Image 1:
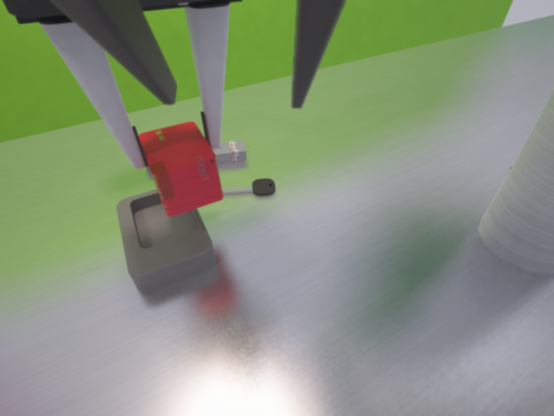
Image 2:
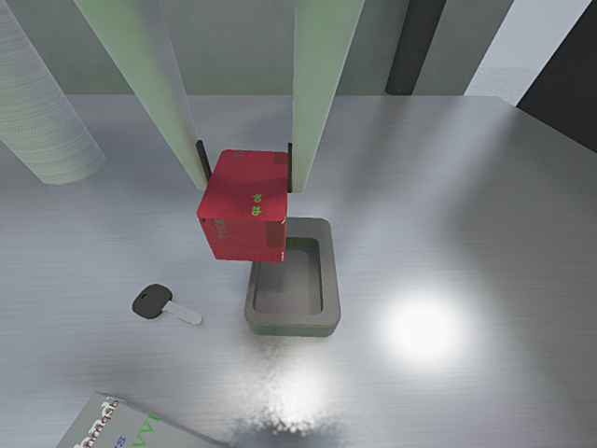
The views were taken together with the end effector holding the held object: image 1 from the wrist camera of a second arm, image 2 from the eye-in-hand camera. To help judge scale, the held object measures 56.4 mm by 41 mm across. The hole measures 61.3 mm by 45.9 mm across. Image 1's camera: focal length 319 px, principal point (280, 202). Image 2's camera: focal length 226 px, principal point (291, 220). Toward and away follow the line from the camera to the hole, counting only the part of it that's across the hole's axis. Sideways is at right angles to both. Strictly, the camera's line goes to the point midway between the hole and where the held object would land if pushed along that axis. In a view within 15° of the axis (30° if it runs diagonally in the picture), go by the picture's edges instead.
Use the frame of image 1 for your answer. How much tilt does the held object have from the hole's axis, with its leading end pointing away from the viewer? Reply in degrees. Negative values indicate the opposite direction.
-1
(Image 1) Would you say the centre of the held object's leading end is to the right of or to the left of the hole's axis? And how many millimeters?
24 mm right
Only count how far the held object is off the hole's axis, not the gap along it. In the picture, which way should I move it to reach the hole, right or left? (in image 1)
left
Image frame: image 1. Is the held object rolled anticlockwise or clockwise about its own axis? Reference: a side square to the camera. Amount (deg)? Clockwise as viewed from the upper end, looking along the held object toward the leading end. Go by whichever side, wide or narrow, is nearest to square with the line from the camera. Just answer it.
5° anticlockwise
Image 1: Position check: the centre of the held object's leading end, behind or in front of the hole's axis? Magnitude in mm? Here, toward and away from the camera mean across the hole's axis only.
13 mm in front
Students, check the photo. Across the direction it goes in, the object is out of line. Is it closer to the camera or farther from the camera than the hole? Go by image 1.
Closer
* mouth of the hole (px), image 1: (162, 215)
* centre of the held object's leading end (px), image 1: (186, 185)
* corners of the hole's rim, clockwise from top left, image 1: (128, 201), (181, 186), (200, 230), (140, 250)
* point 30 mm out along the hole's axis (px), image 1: (153, 187)
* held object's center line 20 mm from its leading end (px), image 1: (180, 164)
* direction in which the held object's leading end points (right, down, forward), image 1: [0.02, 0.74, 0.67]
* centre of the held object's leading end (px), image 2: (254, 223)
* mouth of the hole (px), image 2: (289, 270)
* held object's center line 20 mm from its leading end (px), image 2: (251, 201)
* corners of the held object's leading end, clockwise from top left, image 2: (232, 192), (288, 195), (284, 262), (212, 259)
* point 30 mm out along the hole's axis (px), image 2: (289, 246)
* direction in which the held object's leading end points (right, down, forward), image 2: [-0.03, 0.66, 0.75]
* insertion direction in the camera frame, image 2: [-0.02, 0.67, 0.74]
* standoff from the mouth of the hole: 34 mm
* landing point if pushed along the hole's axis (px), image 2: (259, 252)
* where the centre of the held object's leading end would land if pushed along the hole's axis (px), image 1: (194, 217)
